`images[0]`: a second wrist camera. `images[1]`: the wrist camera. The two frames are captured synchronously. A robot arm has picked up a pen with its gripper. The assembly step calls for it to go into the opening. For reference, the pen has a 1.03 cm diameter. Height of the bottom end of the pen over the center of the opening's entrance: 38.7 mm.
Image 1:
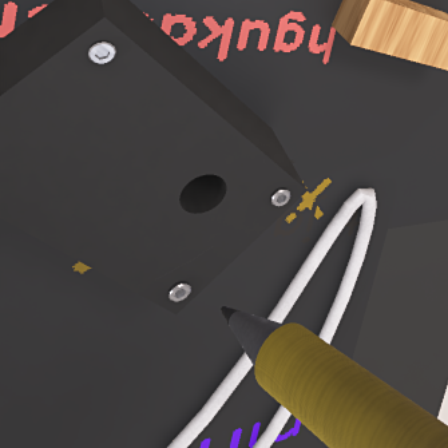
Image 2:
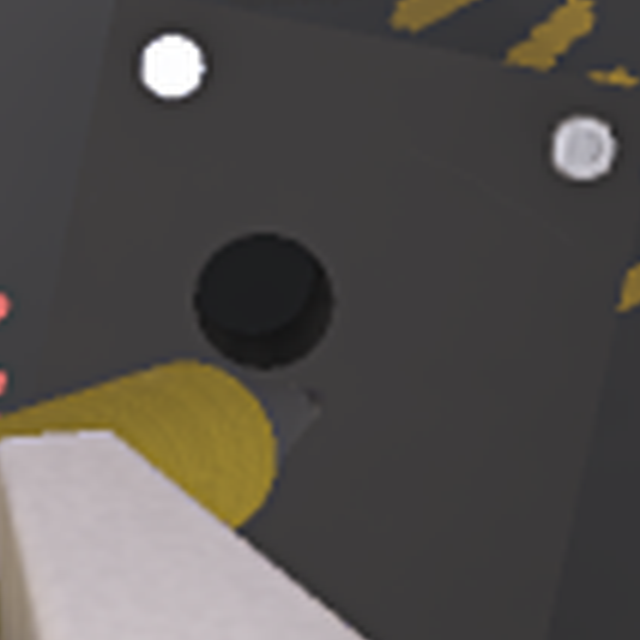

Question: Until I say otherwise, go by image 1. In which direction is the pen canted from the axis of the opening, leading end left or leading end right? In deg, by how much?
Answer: left, 17°
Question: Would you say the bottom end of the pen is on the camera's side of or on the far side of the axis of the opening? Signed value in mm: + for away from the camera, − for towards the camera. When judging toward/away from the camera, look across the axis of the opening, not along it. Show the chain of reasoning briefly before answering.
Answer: Leading end at (223, 308), opening at (203, 194)
Gap along the axis ≈ 38.7 mm
Pushed straight in, it lands at (189, 196)
Its miss has a component of 3.2 px towards the camera
Scale that way ≈ 3.27 px/mm
Offset = 3.2 / 3.27 = 1.0 mm
Answer: -1.0
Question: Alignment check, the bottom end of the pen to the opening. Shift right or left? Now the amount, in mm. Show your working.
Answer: Leading end at (223, 308), opening at (203, 194)
Gap along the axis ≈ 38.7 mm
Pushed straight in, it lands at (189, 196)
Its miss has a component of 14.5 px left
Scale that way ≈ 4.6 px/mm
Offset = 14.5 / 4.6 = 3.2 mm
Answer: right, 3.2 mm
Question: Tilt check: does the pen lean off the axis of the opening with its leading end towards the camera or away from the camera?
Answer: away
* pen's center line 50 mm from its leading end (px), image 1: (378, 430)
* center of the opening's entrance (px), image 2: (263, 301)
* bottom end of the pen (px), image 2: (318, 398)
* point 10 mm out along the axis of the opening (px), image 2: (269, 314)
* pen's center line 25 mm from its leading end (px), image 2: (179, 454)
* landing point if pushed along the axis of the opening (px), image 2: (287, 335)
